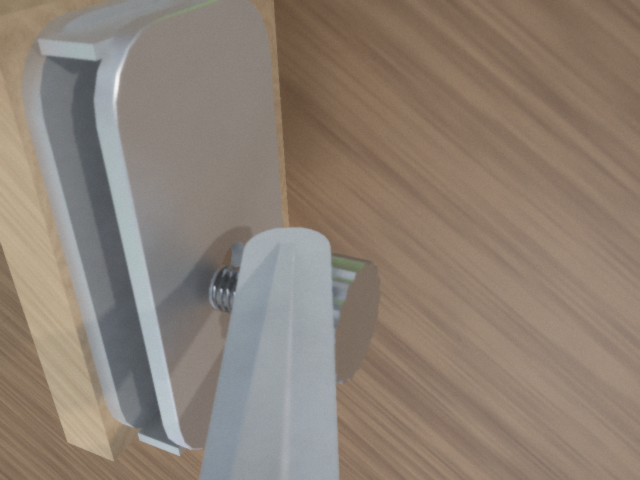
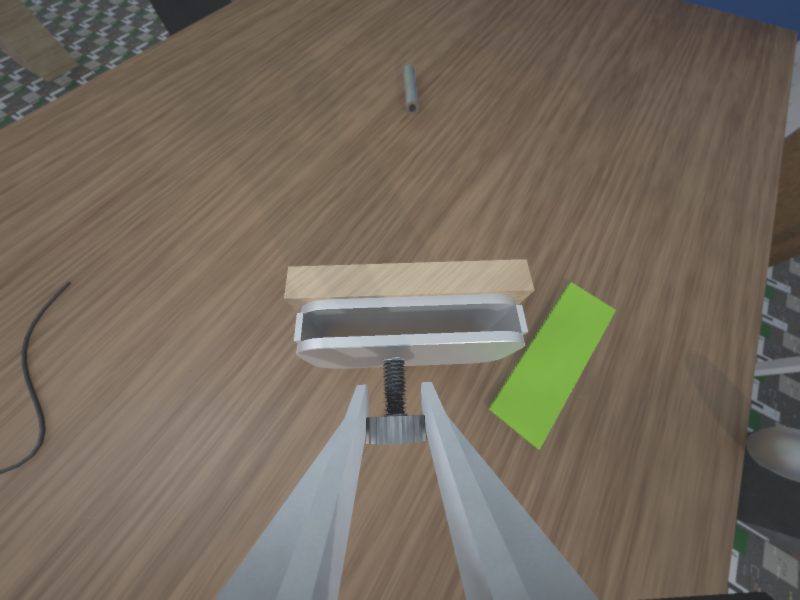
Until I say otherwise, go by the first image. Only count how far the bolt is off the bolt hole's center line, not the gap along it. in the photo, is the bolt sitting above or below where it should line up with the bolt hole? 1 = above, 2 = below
2
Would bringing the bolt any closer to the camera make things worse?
Yes
